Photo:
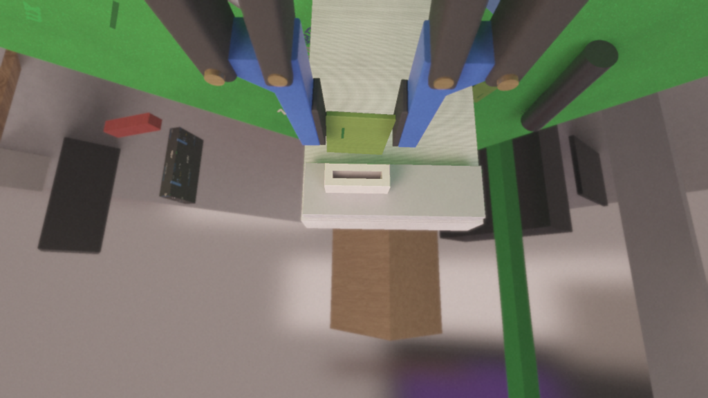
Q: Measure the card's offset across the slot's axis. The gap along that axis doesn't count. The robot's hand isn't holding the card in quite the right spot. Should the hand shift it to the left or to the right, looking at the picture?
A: It should shift it to the right.

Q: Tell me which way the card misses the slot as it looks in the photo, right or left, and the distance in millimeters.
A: Left, 2.1 millimeters

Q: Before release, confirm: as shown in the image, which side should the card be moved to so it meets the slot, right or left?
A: Right

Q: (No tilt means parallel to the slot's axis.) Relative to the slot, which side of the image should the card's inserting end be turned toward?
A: Right

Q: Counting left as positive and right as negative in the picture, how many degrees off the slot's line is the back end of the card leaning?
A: -3°

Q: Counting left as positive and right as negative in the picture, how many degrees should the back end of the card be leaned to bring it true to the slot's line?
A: 3°
